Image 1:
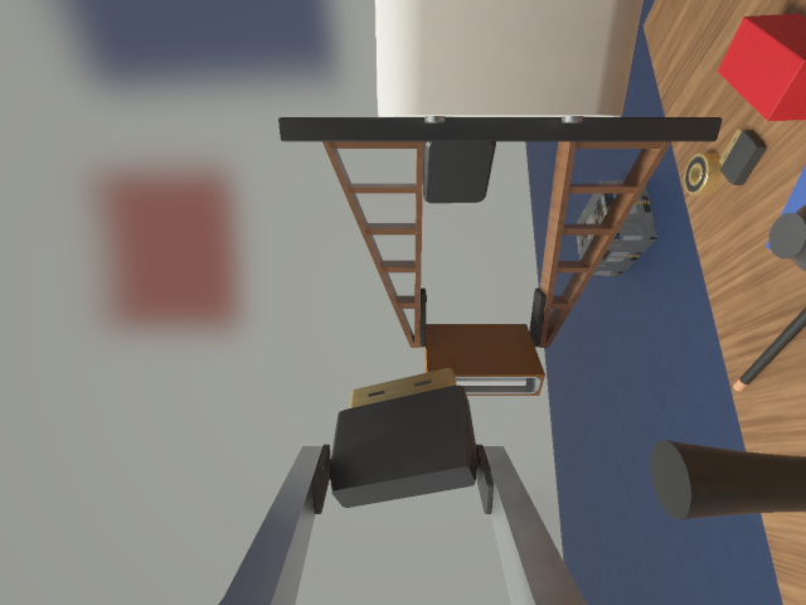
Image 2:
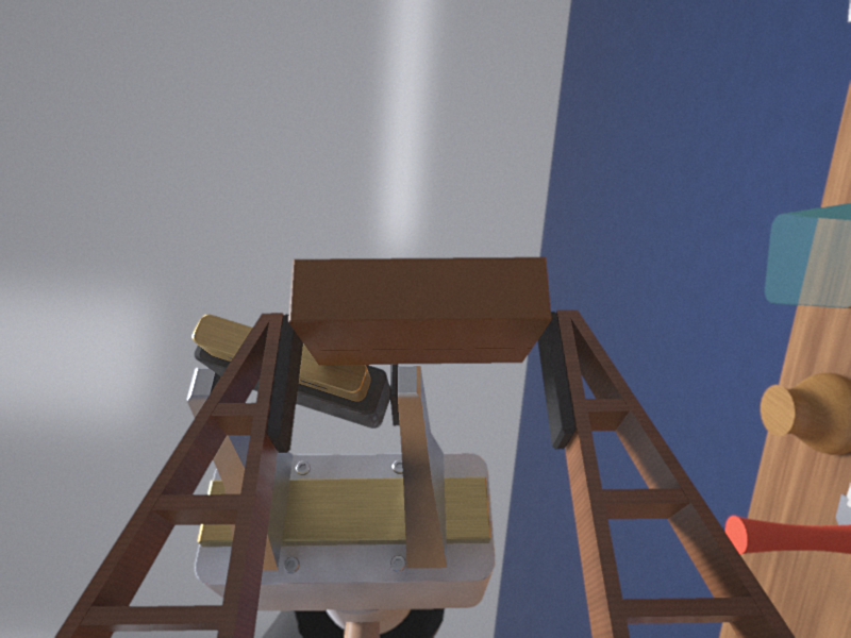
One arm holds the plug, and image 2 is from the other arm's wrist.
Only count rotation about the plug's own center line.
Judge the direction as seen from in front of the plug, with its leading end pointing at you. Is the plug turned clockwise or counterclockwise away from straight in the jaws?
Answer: clockwise
